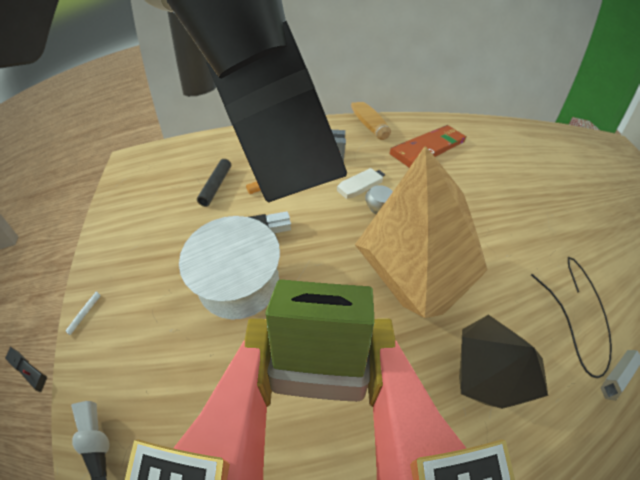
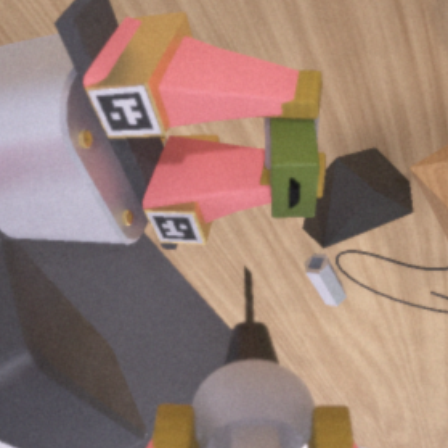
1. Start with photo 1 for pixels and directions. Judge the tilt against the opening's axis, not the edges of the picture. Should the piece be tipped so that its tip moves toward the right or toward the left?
Its tip should move toward the left.
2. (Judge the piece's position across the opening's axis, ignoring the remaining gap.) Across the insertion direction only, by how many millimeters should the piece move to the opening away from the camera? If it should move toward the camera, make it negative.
+11.0 mm
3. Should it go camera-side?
No.
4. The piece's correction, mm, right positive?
2.5 mm
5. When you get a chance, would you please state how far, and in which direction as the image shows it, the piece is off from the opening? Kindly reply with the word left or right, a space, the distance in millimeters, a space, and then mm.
left 2.5 mm
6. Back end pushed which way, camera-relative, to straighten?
Toward the camera.
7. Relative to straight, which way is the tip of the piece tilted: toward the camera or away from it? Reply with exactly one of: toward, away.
toward
